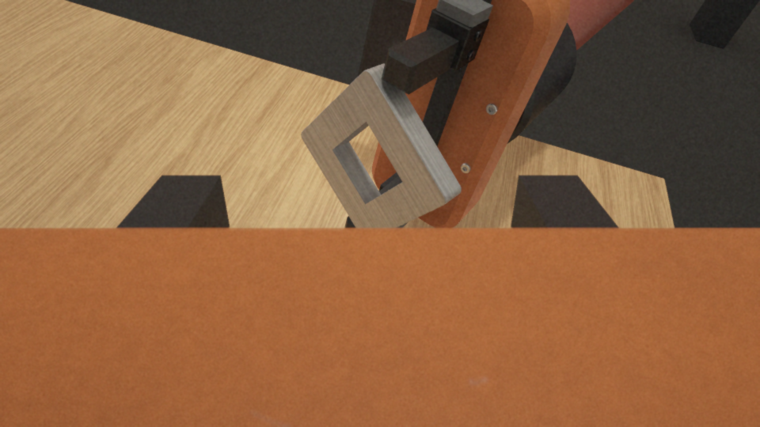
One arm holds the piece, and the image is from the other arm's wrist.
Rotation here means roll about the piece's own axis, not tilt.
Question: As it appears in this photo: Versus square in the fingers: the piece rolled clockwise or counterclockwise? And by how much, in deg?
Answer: 30.6 degrees clockwise
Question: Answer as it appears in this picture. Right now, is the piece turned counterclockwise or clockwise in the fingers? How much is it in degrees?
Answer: 30.6 degrees clockwise
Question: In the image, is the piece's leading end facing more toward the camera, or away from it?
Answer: toward
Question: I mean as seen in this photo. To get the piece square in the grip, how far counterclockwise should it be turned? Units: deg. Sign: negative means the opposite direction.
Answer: 30.6
